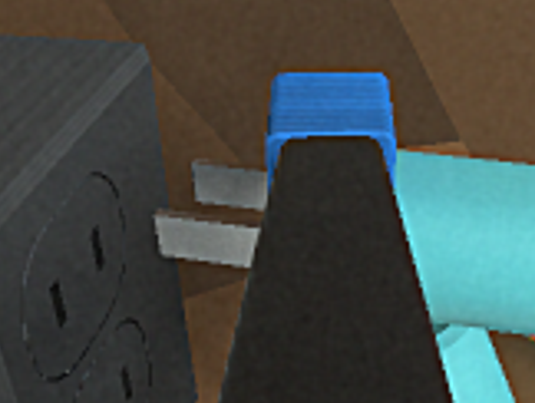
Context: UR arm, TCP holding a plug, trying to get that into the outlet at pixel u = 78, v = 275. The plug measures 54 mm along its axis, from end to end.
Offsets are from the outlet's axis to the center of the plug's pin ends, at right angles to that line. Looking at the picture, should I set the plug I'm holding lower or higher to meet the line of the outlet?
lower
